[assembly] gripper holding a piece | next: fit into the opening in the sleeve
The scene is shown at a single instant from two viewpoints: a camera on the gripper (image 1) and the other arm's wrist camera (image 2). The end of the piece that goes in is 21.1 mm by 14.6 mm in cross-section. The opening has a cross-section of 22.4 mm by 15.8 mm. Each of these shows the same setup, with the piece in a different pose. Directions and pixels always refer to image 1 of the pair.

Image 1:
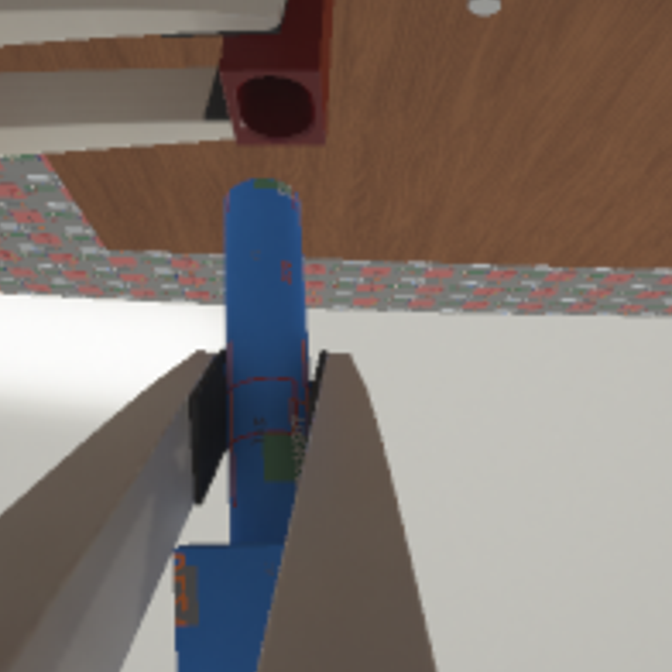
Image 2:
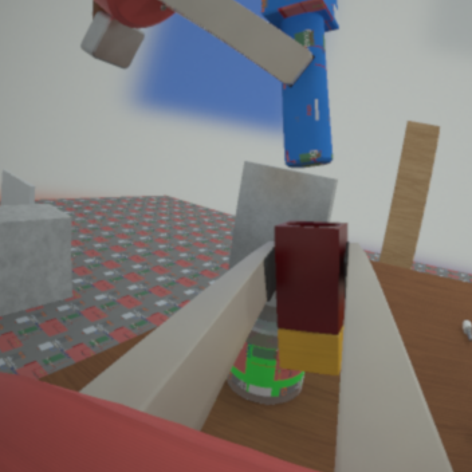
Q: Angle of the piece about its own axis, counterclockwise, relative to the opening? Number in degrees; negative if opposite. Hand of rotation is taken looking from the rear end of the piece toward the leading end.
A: -4.5
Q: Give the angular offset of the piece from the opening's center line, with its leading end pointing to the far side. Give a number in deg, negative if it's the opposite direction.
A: 7.8
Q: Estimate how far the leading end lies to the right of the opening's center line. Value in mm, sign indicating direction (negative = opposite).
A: -0.8
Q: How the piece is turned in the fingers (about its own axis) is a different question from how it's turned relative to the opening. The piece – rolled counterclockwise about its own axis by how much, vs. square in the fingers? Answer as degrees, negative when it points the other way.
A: -4.1
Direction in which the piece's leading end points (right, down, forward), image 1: [-0.10, -0.80, 0.59]

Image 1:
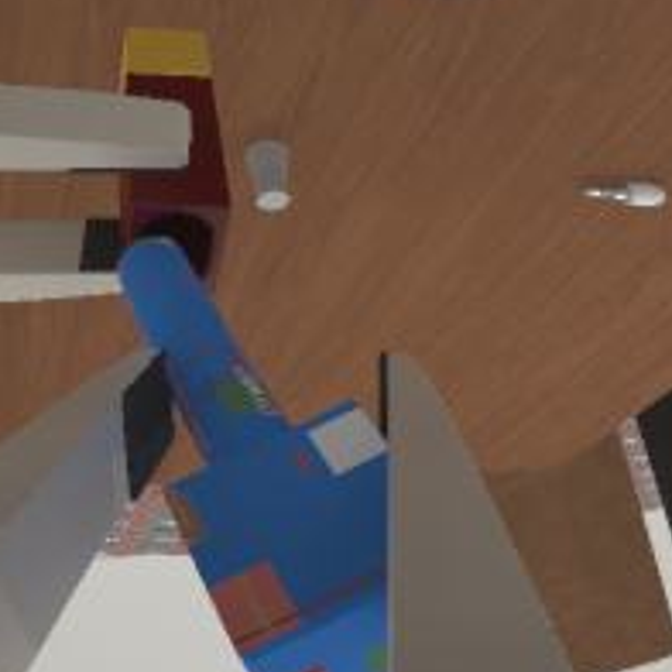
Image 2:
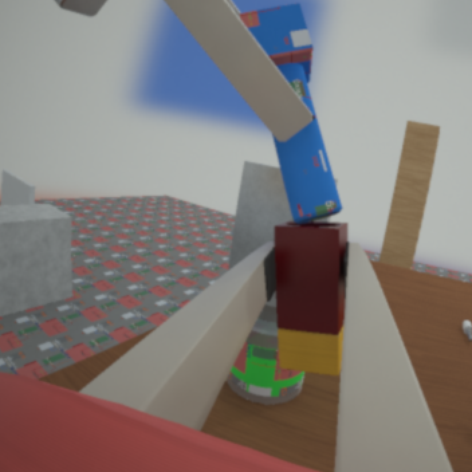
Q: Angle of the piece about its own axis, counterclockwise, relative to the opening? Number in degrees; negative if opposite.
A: 19.8
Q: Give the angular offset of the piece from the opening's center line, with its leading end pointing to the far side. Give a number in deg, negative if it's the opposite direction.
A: 17.6
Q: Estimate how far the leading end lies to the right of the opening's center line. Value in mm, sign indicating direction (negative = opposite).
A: -4.8
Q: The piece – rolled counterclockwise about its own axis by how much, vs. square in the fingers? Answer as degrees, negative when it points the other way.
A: 10.9
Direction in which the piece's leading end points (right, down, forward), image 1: [-0.46, -0.43, 0.78]

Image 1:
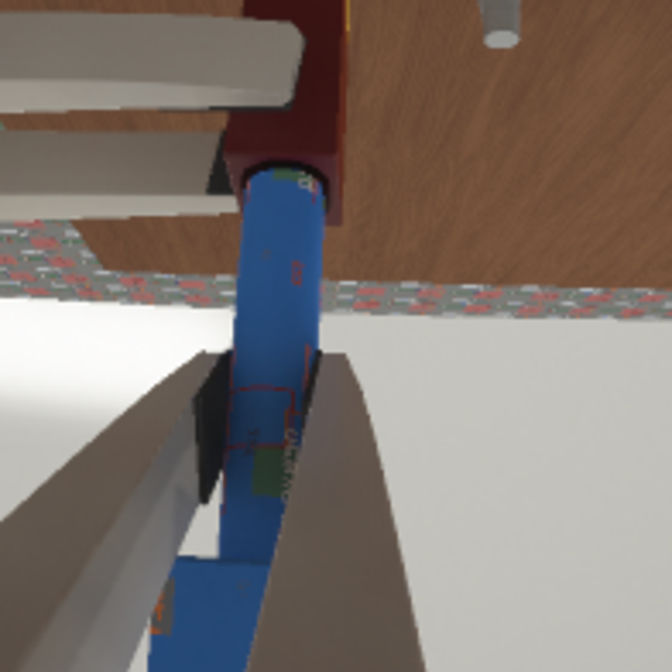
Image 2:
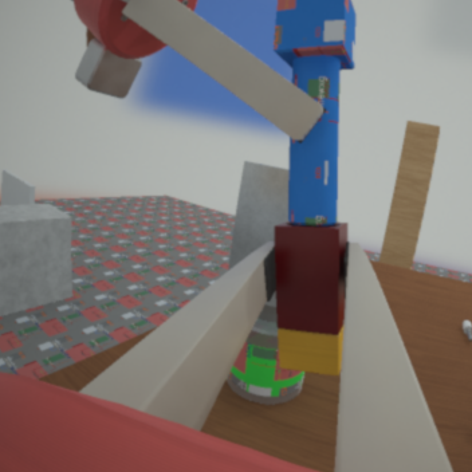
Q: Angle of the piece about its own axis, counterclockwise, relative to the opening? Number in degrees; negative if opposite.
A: 0.0
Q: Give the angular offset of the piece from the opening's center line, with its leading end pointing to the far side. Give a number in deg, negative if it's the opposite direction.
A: 0.0
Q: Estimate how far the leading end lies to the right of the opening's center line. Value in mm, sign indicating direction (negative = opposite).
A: 0.0
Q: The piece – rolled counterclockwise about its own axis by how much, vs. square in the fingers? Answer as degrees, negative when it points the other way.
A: 0.0
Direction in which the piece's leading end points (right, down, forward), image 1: [0.01, -0.87, 0.49]

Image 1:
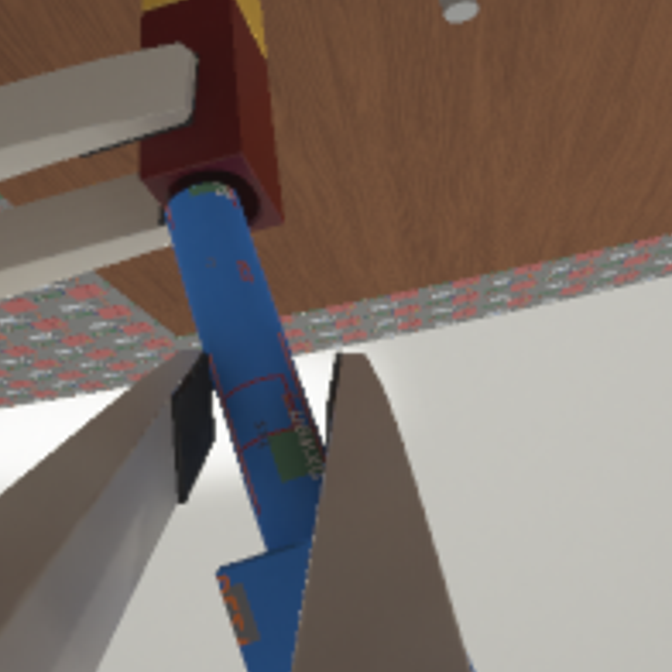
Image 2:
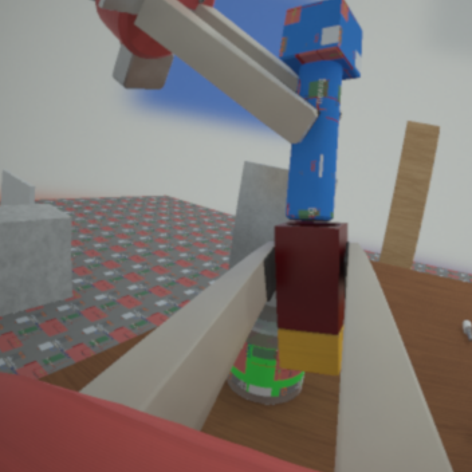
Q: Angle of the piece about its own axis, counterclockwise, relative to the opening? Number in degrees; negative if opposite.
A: -11.6
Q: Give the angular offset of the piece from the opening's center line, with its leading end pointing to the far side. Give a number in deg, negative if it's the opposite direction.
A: 3.9
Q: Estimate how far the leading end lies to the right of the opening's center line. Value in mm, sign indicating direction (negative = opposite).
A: -2.5
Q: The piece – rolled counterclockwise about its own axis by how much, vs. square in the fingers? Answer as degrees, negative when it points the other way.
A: 0.9
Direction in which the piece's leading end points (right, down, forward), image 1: [-0.35, -0.78, 0.53]
